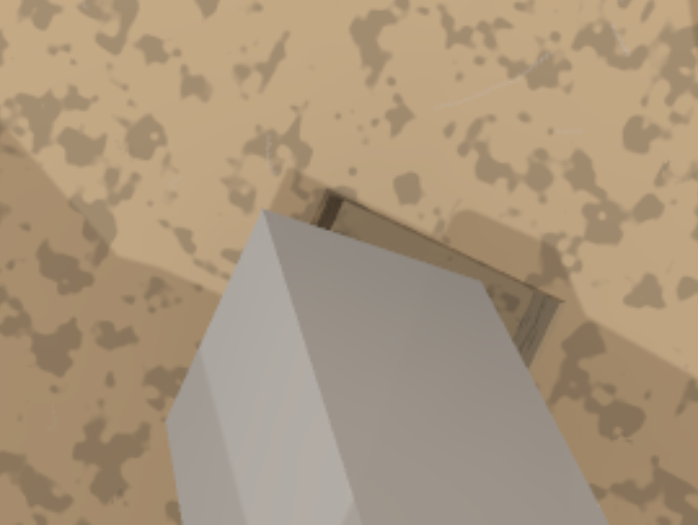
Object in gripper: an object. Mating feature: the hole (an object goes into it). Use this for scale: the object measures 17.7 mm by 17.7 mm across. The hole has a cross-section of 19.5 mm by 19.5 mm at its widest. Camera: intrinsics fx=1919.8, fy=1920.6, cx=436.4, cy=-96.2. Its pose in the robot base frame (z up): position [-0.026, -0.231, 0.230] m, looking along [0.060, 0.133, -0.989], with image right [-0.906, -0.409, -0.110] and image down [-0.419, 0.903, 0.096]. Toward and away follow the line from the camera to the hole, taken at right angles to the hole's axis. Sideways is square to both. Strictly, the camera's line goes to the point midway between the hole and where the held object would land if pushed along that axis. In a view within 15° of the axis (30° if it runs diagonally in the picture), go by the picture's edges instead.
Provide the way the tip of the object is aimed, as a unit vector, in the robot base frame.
[0.36, -0.03, -0.93]
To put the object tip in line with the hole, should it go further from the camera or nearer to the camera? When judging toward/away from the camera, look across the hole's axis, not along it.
Further
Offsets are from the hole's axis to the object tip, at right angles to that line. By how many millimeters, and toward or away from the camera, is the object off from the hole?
1.6 mm toward the camera.
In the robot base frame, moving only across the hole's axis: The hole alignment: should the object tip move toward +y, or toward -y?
+y
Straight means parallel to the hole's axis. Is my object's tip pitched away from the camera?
No.
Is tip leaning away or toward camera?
toward
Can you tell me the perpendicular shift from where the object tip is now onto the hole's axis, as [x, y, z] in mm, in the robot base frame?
[-5.3, 1.6, 0.0]
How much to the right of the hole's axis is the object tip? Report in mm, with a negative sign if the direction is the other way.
-5.3
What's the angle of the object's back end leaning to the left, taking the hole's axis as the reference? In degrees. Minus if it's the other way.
-21
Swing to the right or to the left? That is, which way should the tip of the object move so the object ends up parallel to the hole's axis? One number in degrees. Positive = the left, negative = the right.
-21
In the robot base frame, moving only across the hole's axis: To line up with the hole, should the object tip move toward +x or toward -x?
-x
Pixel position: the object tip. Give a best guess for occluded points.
x=322, y=345
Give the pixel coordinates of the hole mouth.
x=392, y=360
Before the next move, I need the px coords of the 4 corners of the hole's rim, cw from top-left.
x=329, y=195, x=559, y=304, x=454, y=524, x=229, y=415
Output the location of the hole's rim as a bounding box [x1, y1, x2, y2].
[229, 195, 559, 524]
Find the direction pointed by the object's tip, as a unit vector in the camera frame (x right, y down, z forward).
[-0.22, -0.27, 0.94]
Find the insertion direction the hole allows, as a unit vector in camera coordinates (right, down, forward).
[0.11, -0.10, 0.99]
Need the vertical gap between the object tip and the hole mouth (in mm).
7.7 mm
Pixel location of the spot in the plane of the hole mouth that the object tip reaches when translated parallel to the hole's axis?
x=339, y=313
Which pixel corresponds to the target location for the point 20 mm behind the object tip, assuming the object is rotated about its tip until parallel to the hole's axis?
x=269, y=446
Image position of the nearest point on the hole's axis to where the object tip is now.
x=378, y=395
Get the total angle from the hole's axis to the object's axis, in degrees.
21 degrees
